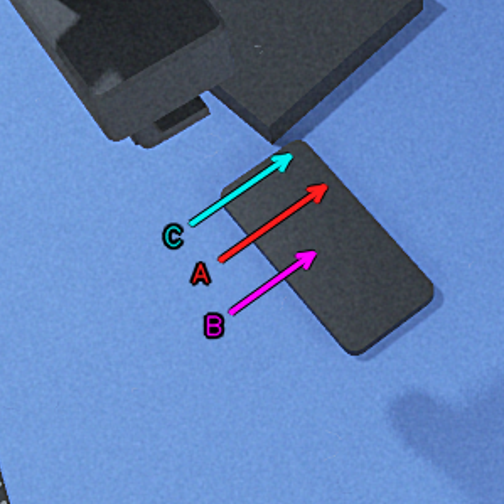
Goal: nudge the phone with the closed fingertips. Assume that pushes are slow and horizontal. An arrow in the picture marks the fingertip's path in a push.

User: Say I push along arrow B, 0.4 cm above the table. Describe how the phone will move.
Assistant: It slides along with almost no turn.

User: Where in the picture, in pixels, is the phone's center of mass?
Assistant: (325, 244)

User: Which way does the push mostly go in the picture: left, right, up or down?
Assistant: right

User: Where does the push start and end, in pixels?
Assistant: From (231, 311) to (312, 253)
